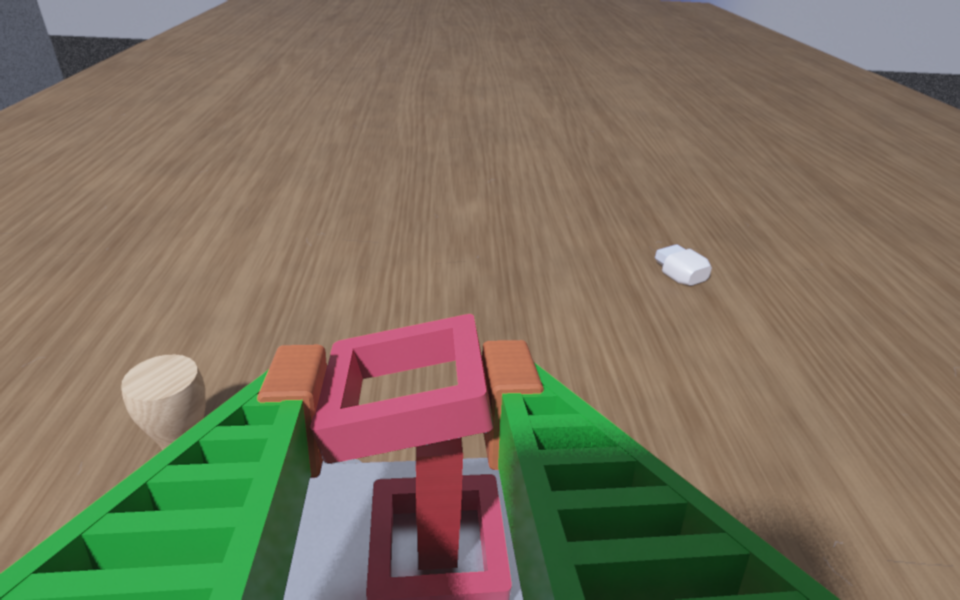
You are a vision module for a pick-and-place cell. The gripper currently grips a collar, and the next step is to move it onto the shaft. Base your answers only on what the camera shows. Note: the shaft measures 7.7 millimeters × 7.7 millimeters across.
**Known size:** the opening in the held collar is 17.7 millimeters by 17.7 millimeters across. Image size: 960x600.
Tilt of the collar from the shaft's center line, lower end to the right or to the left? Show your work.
Lower end at (410, 398)
10 mm back along its center line: (395, 347)
If it were straight, that would be at (409, 351)
The difference has a component of 14.1 px to the left
At about 6.45 px/mm, that's 14.1 / 6.45 = 2.2 mm
Its upper end leans asin(2.2 / 10) = 13° that way, so its lower end points to the right
So: Right
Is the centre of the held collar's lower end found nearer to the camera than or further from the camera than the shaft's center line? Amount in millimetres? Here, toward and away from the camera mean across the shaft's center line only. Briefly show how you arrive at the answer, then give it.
Lower end at (410, 398), shaft at (438, 437)
Gap along the axis ≈ 6.1 mm
Pushed straight on, it lands at (411, 424)
Its miss has a component of 14.1 px further from the camera
Scale that way ≈ 4.44 px/mm
Offset = 14.1 / 4.44 = 3.2 mm
So: 3.2 mm further
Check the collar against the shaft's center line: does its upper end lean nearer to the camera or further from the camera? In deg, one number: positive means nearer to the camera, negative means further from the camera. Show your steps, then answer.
Lower end at (410, 398)
10 mm back along its center line: (395, 347)
If it were straight, that would be at (409, 351)
The difference has a component of 6.2 px further from the camera
At about 4.08 px/mm, that's 6.2 / 4.08 = 1.5 mm
Its upper end leans asin(1.5 / 10) = 9° that way, so its lower end points nearer to the camera
So: -9
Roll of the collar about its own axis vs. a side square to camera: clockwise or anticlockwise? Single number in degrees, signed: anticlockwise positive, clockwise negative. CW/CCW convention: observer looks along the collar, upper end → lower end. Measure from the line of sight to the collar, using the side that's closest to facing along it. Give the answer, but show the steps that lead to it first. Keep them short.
Across its lower end, its midline runs from (334, 413) to (486, 382)
Square to the camera, that would run from (334, 422) to (484, 375)
So it's rolled about 10° clockwise
So: -10
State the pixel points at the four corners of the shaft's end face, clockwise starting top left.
(415, 421), (460, 419), (463, 454), (415, 456)
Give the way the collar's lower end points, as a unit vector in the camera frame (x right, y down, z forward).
[0.18, 0.88, 0.44]
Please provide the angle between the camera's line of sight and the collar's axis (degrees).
56
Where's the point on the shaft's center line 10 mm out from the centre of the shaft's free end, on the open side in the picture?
(439, 393)
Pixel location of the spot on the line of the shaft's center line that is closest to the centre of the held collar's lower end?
(439, 411)
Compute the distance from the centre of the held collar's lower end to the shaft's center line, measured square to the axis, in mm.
5.6
